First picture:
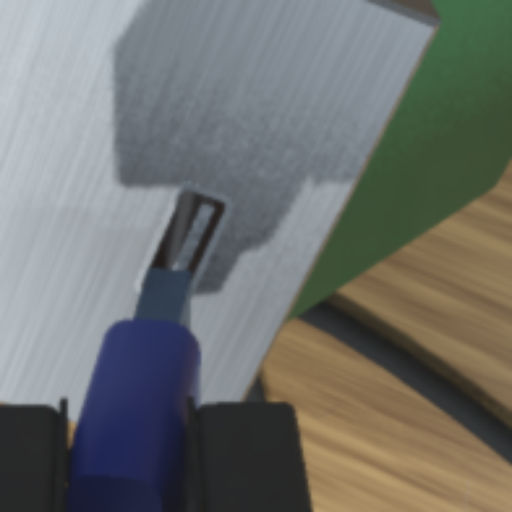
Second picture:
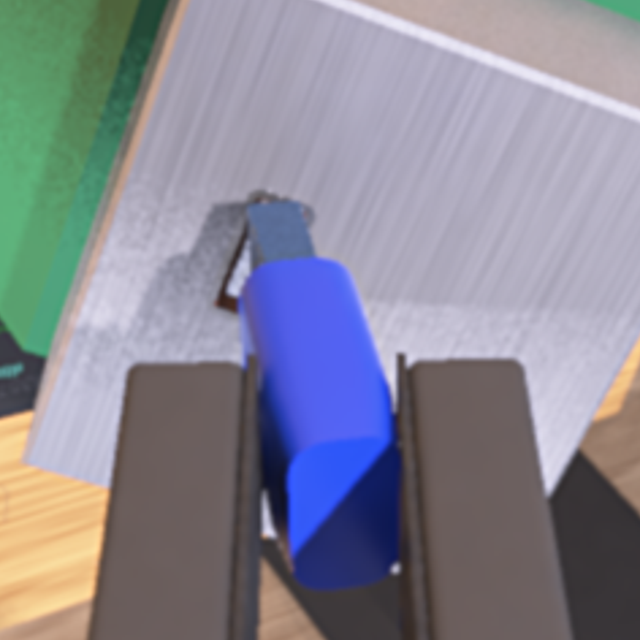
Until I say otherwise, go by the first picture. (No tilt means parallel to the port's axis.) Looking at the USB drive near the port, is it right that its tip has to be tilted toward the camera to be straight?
Yes
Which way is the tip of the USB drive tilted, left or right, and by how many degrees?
Right, 10.3 degrees
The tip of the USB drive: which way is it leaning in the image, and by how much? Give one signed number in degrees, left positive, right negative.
-10.3°
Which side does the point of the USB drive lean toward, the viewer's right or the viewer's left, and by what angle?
The viewer's right, 10.3°
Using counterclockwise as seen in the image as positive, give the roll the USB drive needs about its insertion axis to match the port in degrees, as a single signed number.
-21.2
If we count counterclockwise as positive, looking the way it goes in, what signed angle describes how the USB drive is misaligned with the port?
21.2°
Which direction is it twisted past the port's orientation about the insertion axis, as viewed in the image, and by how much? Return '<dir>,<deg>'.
counterclockwise,21.2
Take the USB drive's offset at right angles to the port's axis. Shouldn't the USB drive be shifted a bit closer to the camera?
Yes
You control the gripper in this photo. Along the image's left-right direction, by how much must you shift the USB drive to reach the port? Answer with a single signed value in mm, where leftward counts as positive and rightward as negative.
-2.2 mm
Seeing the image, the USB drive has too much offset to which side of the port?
The left
